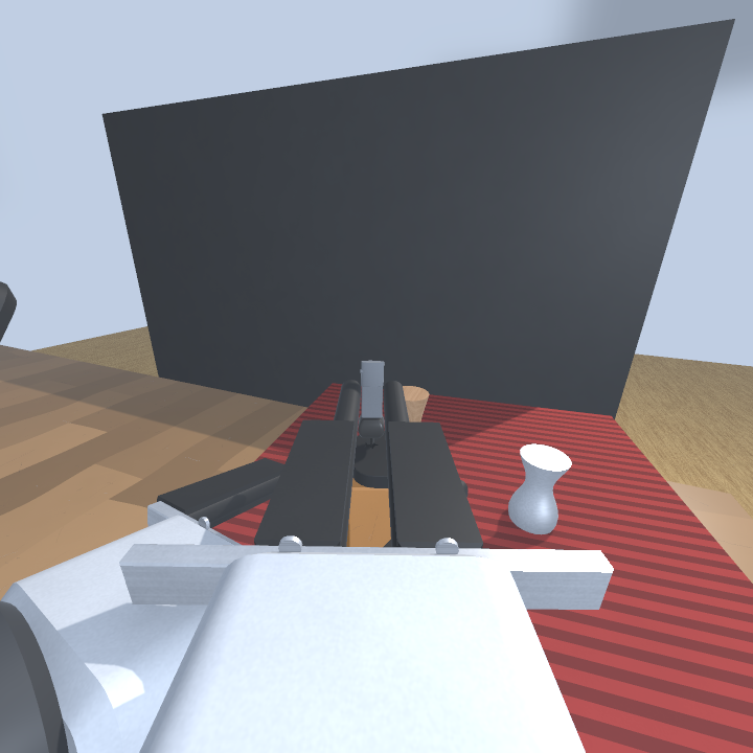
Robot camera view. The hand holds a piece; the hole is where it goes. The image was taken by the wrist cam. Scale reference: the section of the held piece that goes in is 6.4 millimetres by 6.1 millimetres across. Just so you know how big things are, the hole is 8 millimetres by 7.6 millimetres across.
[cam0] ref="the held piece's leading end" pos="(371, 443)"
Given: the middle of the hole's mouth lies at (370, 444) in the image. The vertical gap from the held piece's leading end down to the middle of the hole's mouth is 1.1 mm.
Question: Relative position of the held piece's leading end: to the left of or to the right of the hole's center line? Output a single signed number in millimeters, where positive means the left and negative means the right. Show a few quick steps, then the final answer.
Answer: Tip at (371, 443), hole at (370, 444)
Gap along the axis ≈ 1.1 mm
Pushed straight in, it lands at (371, 444)
Its miss has a component of 0.4 px to the right
Scale that way ≈ 1.77 px/mm
Offset = 0.4 / 1.77 = 0.2 mm
So: -0.2
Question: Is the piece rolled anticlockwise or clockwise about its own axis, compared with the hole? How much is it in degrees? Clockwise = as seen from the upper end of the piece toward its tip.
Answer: Unclear from this view: probably between 28 deg clockwise and 12 deg anticlockwise. A closer look or another angle would help.
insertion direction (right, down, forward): [-0.02, 0.93, 0.36]
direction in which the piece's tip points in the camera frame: [-0.02, 0.93, 0.36]
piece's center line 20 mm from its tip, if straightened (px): (371, 411)
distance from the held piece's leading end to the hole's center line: 0.2 mm
